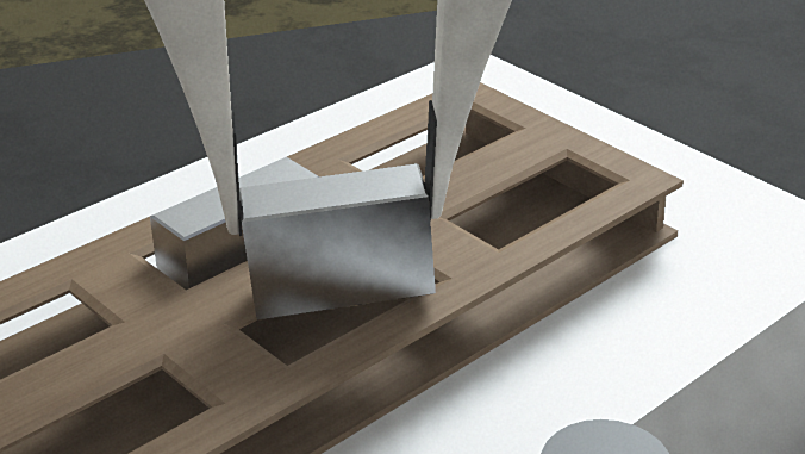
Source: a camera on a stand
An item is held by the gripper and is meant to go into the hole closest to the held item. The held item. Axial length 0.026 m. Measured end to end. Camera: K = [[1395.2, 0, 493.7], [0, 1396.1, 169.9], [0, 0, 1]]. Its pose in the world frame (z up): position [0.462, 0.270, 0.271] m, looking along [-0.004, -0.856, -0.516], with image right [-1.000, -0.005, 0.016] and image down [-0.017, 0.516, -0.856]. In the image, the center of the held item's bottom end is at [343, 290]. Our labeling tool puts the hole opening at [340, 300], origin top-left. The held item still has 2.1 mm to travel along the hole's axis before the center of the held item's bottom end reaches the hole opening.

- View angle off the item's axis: 55°
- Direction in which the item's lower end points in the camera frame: [0.04, 0.86, 0.52]
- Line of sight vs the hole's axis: 54°
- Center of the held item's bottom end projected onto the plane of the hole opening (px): [344, 297]
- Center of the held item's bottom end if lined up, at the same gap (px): [340, 293]
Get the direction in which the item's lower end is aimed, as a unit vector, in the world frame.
[-0.05, 0.00, -1.00]
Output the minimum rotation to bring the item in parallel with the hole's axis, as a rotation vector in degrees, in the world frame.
[0, -3, 0]
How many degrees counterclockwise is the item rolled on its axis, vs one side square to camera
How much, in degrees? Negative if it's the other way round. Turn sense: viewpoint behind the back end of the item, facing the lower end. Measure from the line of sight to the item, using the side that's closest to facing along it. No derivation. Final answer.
2
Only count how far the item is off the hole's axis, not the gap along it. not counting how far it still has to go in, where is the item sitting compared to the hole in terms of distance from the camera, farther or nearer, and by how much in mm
farther, 0.9 mm
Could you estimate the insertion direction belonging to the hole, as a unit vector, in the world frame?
[0.00, 0.00, -1.00]
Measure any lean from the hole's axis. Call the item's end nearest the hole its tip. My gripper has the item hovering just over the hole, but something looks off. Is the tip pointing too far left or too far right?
Too far right.
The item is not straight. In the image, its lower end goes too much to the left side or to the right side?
right
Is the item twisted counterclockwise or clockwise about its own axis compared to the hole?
Clockwise
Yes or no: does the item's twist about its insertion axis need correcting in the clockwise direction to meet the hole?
No
